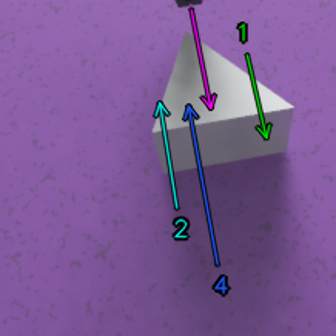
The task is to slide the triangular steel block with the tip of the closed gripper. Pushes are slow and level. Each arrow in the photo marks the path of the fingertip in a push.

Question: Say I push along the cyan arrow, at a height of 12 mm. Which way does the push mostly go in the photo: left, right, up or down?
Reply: up

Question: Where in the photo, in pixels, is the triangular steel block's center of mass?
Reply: (212, 113)

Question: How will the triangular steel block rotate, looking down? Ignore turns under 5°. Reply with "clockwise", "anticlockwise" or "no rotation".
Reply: clockwise
